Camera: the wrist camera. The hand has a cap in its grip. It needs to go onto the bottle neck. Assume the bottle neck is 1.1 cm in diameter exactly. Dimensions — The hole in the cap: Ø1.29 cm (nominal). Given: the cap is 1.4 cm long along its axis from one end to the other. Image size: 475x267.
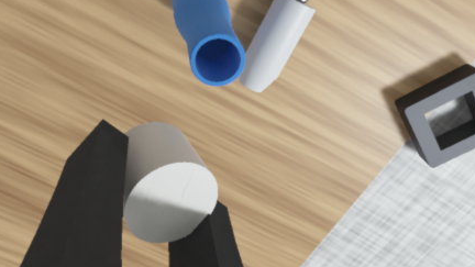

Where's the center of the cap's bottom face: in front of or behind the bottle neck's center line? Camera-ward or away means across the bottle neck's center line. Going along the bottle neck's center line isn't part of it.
behind

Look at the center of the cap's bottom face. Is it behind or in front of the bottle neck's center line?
behind

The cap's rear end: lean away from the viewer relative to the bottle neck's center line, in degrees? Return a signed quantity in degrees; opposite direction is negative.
7.1

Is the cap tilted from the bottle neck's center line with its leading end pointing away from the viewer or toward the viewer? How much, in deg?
toward, 7.1°

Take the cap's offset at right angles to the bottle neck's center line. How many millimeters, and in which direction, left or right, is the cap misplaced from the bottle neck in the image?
16 mm, left
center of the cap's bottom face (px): (148, 159)
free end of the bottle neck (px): (217, 60)
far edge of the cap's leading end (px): (151, 192)
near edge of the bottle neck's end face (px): (216, 33)
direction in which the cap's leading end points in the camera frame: [-0.33, -0.43, 0.84]
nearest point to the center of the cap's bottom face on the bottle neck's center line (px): (221, 70)
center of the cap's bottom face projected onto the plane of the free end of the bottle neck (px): (149, 144)
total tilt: 19.5°
